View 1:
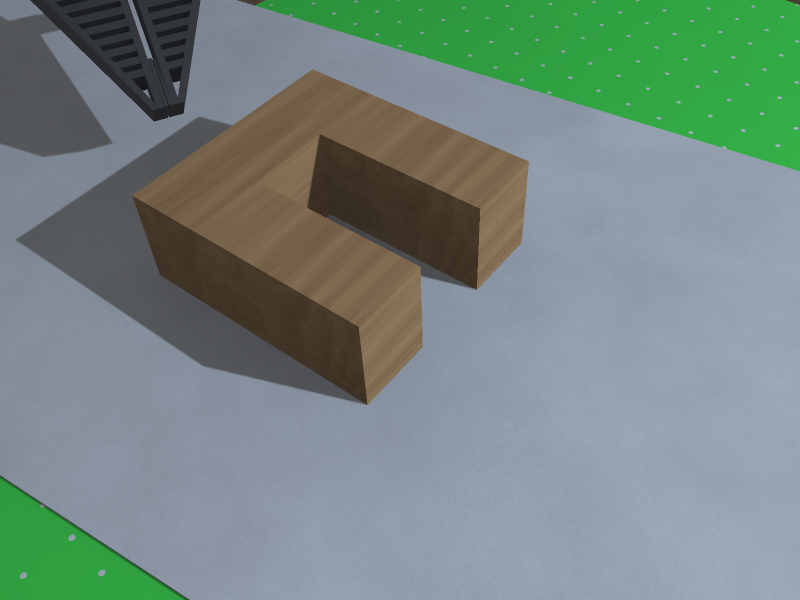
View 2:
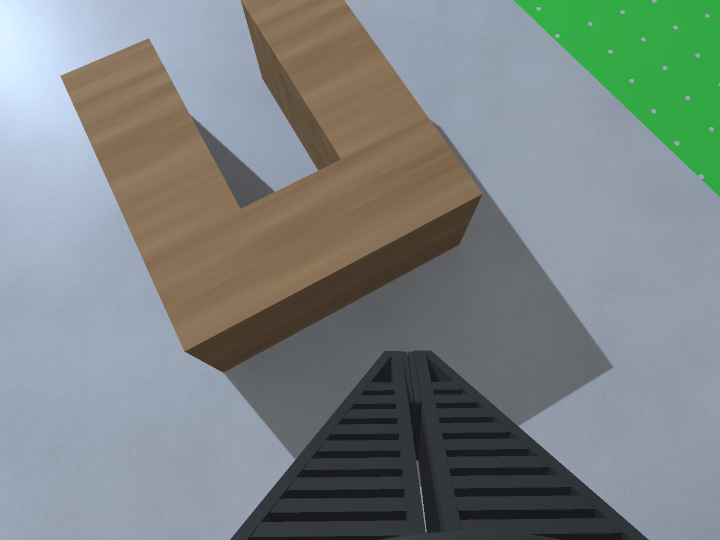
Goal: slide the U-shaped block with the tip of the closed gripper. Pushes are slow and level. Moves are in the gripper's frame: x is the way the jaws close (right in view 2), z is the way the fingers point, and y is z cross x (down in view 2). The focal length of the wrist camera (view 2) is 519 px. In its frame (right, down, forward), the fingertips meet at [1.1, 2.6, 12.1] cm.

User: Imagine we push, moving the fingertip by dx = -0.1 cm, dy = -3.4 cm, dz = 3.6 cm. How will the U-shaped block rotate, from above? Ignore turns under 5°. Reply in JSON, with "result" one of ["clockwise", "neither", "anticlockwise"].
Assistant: {"result": "anticlockwise"}

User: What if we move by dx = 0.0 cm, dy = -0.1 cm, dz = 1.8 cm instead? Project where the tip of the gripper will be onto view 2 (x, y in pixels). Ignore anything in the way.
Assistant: [401, 331]
